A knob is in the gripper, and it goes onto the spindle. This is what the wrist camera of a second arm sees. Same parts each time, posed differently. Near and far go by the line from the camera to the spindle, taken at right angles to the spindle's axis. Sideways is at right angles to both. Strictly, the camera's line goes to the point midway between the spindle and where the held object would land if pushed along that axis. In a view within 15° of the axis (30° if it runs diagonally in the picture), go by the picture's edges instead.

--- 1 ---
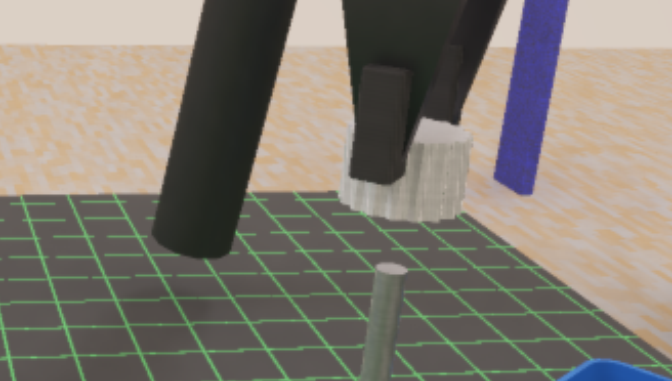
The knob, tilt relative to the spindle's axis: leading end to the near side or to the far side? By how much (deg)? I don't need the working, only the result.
2 degrees to the near side
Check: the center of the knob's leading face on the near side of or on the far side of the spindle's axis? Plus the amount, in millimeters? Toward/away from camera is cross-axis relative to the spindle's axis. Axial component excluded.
3.7 mm to the near side
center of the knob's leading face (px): x=399, y=203
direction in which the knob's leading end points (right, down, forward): [-0.04, 0.94, 0.32]

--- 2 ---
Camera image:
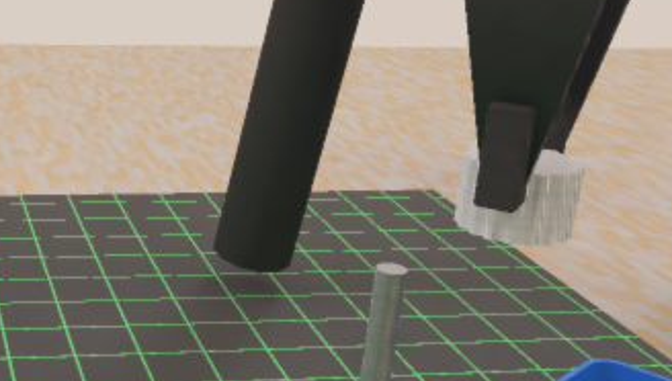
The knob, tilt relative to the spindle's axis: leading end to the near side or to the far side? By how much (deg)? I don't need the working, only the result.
0 degrees
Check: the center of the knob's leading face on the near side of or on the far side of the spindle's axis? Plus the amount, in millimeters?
23.7 mm to the far side
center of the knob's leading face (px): x=511, y=226
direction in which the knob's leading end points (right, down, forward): [-0.04, 0.94, 0.35]

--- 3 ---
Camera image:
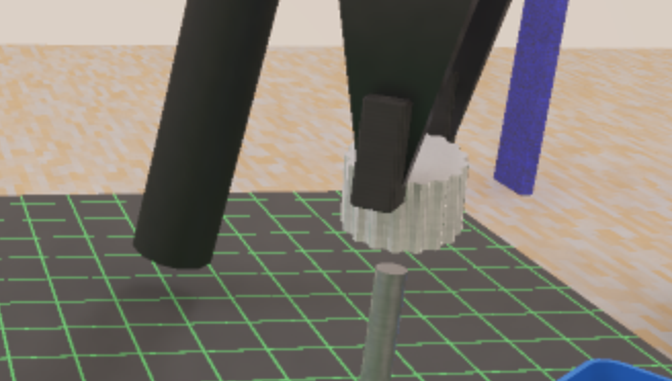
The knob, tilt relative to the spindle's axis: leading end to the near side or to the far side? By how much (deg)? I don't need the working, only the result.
11 degrees to the far side
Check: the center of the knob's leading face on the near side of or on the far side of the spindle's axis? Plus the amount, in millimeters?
1.2 mm to the far side
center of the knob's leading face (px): x=400, y=223
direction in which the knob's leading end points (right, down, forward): [0.07, 0.86, 0.50]

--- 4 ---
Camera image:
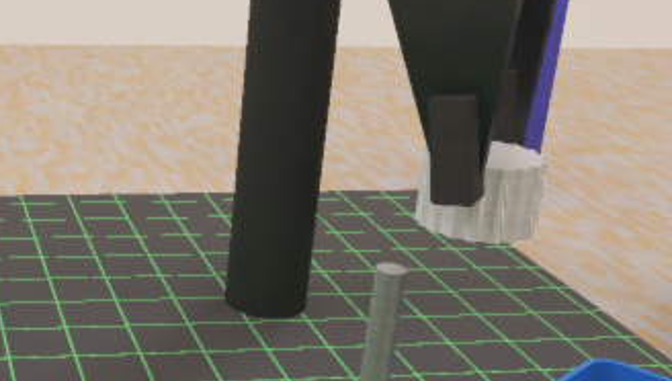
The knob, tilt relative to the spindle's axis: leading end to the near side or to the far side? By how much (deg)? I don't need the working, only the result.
1 degree to the near side
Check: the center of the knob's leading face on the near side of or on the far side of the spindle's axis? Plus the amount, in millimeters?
11.3 mm to the far side
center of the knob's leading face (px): x=473, y=224
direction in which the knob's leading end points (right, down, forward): [-0.03, 0.94, 0.34]

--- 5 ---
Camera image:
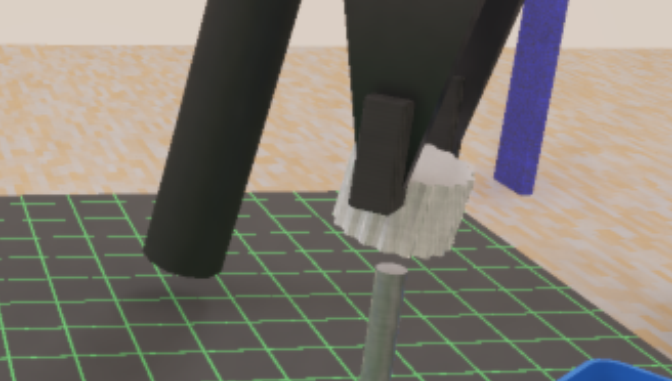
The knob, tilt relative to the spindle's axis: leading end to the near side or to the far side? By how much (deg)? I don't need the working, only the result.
4 degrees to the far side
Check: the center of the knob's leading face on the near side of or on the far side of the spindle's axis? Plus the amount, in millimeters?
5.1 mm to the near side
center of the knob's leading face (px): x=391, y=229
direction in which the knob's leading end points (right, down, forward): [-0.16, 0.88, 0.45]

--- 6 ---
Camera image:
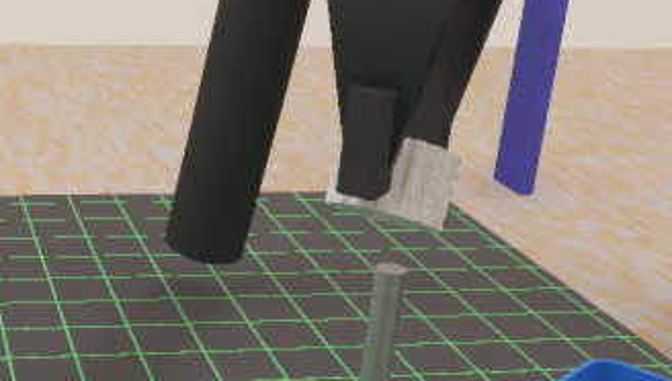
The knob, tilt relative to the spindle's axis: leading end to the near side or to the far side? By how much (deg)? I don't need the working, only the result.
23 degrees to the near side
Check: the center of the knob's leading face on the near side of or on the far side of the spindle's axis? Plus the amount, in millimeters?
1.0 mm to the far side
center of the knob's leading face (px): x=382, y=217
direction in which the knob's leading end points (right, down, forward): [-0.27, 0.96, 0.00]
